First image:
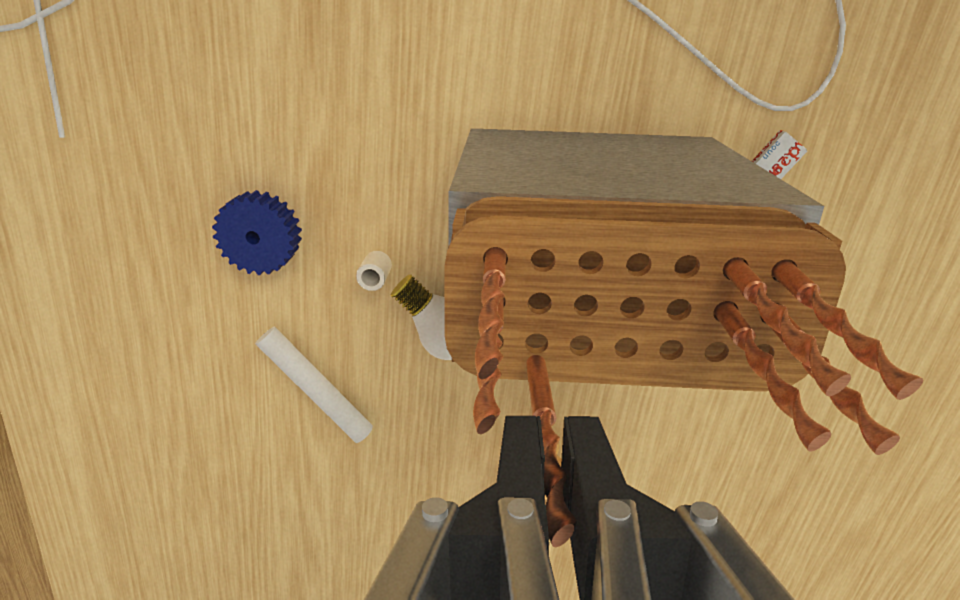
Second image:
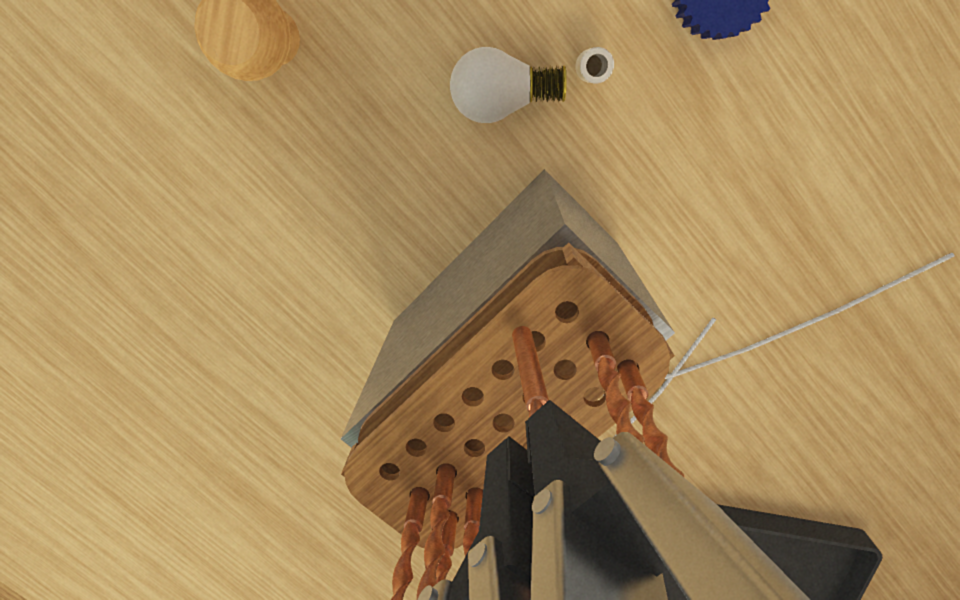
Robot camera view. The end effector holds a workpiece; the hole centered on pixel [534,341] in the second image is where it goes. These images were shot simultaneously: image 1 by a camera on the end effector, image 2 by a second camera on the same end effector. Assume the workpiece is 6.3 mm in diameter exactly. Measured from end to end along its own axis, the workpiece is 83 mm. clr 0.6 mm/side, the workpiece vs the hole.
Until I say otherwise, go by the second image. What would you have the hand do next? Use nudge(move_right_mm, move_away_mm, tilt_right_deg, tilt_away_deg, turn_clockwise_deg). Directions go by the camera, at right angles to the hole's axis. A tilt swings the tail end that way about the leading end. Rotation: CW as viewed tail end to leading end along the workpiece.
nudge(3.8, 4.3, -5, -7, 0)
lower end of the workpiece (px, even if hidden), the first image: (535, 363)
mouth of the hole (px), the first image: (536, 343)
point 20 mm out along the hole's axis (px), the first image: (539, 377)
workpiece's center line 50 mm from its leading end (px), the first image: (548, 444)
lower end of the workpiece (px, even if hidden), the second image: (521, 333)
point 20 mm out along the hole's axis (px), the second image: (537, 370)
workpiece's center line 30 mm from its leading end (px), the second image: (534, 389)
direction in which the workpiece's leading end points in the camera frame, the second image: [-0.05, -0.46, 0.89]
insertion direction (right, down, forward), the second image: [0.04, -0.36, 0.93]
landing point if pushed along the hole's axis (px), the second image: (521, 330)
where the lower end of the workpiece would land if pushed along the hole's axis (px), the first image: (535, 358)
